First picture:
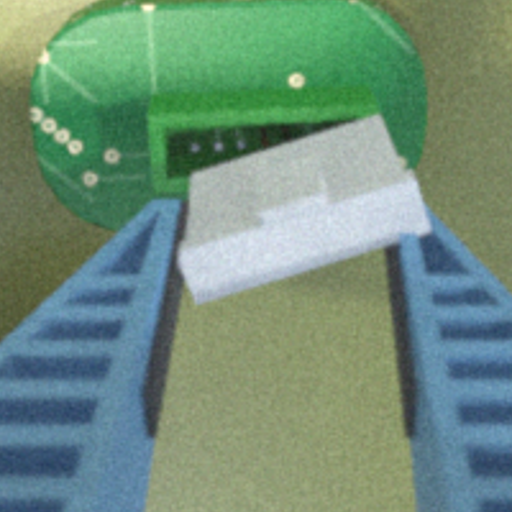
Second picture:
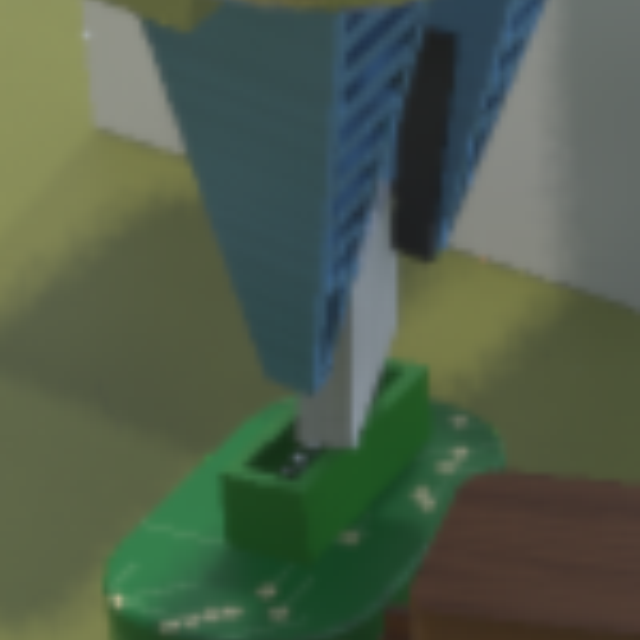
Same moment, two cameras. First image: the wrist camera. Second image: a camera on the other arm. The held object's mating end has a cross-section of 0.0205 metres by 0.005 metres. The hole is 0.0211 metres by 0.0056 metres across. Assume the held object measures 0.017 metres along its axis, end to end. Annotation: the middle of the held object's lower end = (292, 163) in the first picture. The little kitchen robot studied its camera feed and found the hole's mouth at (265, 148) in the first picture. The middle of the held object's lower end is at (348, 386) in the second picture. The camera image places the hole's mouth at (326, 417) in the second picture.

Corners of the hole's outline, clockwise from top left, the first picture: (163, 128), (364, 118), (364, 168), (167, 178)
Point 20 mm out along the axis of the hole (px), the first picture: (278, 225)
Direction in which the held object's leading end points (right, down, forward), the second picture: [-0.06, 0.84, 0.54]

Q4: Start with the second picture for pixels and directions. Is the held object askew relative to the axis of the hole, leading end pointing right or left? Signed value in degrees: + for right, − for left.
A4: -3
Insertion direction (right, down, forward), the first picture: [-0.10, -0.32, 0.94]
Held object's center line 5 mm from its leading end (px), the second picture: (347, 340)
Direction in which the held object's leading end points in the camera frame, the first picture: [-0.08, -0.38, 0.92]
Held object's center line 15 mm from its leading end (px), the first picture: (302, 231)

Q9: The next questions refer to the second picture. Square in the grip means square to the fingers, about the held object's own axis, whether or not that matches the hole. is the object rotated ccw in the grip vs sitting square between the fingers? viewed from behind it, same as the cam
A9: yes

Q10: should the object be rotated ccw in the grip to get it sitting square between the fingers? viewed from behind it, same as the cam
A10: no
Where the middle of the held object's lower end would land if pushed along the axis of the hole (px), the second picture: (349, 406)

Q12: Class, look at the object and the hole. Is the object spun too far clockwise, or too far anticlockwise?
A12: anticlockwise

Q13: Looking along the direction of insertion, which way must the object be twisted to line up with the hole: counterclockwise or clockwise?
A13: clockwise
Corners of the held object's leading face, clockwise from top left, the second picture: (344, 325), (396, 330), (353, 451), (298, 445)

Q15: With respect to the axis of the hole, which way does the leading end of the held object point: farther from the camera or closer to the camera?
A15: Farther
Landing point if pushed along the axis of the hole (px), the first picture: (291, 157)
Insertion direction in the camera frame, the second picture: [-0.01, 0.87, 0.50]

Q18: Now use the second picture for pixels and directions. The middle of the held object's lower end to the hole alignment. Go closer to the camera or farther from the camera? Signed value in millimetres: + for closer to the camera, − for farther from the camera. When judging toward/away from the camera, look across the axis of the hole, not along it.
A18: 2

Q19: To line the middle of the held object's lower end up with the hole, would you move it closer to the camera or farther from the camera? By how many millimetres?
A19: Closer, 2 mm
